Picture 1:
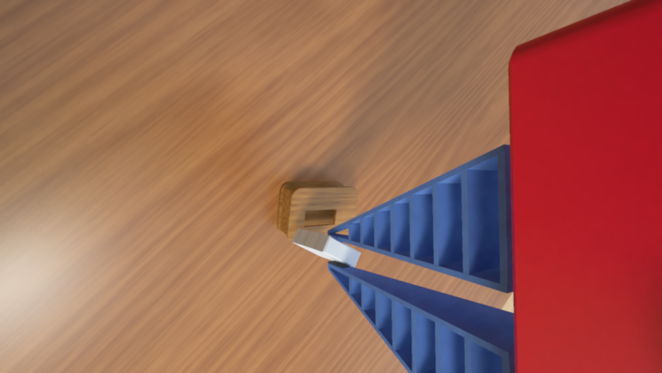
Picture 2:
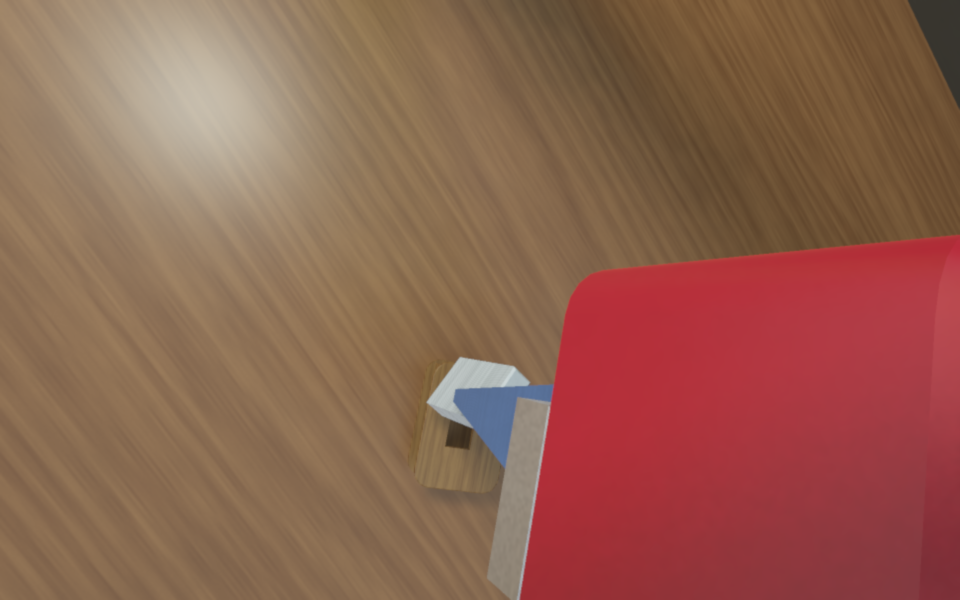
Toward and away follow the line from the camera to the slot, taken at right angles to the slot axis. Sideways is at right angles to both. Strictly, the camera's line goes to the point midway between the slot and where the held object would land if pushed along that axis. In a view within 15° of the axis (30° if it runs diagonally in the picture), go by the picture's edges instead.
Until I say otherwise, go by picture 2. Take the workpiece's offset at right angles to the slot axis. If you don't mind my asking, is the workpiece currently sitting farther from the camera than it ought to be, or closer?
closer
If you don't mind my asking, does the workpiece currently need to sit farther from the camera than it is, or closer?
farther
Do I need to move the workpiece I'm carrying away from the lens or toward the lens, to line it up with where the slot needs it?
I need to move it away from the lens.
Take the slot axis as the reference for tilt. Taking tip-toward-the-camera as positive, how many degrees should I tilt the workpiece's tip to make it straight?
-13 degrees
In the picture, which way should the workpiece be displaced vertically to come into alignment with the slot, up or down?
Down
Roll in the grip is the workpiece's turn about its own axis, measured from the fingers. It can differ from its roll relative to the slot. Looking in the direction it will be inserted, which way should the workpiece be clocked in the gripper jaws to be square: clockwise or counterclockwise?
Counterclockwise
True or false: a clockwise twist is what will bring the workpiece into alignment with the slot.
False
